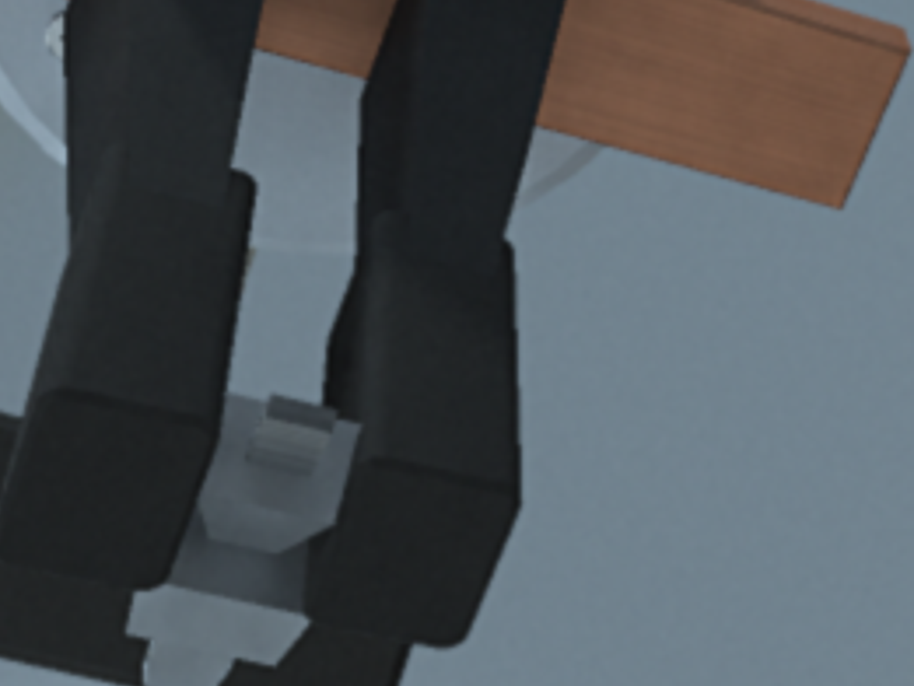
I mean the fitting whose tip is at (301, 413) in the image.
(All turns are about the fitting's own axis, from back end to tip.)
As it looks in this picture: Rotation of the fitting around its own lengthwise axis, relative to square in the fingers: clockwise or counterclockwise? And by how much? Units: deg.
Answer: clockwise, 3°
